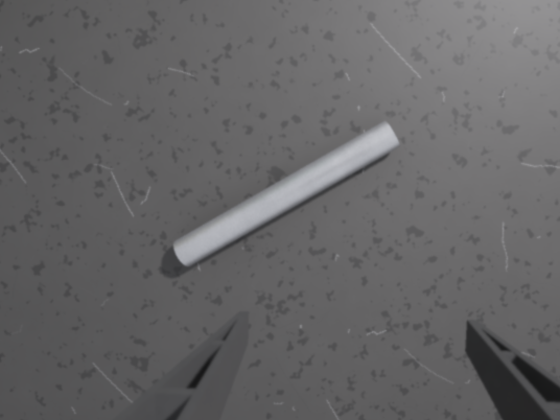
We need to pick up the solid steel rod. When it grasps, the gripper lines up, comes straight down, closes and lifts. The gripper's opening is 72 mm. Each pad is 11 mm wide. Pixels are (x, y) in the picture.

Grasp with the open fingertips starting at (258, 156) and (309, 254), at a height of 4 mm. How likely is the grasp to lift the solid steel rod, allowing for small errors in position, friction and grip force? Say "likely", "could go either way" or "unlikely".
likely
